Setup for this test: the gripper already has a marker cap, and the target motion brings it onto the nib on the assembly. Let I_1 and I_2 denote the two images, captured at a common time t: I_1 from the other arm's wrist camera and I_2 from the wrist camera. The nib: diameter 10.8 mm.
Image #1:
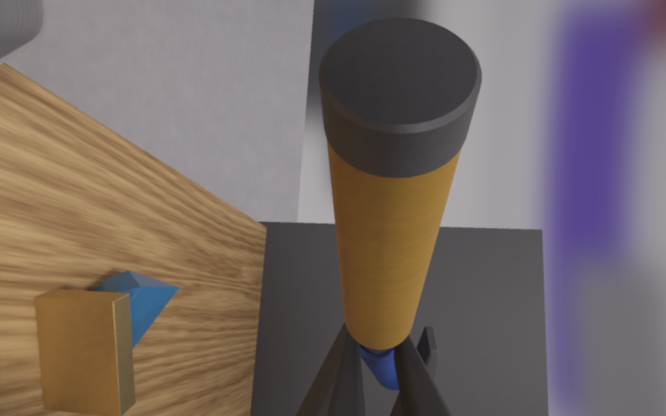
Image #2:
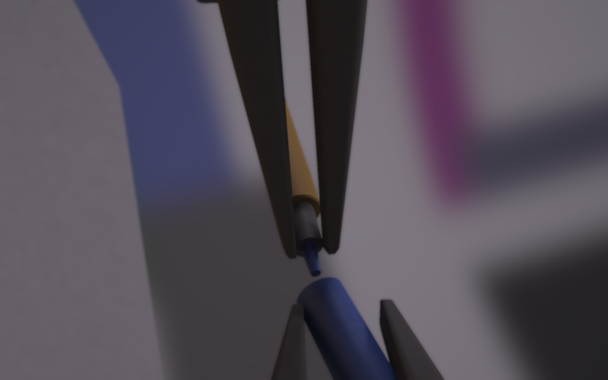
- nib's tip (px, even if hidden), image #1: (376, 345)
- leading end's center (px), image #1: (375, 333)
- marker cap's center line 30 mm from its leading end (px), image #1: (390, 361)
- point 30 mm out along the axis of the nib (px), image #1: (374, 370)
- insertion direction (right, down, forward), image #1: [-0.05, -0.52, -0.85]
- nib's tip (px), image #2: (315, 273)
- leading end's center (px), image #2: (319, 293)
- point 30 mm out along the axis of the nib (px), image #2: (342, 367)
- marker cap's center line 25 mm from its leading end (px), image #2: (358, 365)
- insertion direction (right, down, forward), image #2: [-0.21, -0.67, 0.71]
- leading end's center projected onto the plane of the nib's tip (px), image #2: (316, 282)
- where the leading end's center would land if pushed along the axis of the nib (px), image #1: (376, 329)
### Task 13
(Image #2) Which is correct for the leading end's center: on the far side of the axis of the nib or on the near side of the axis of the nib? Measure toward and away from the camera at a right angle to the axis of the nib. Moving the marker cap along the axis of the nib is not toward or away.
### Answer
far side
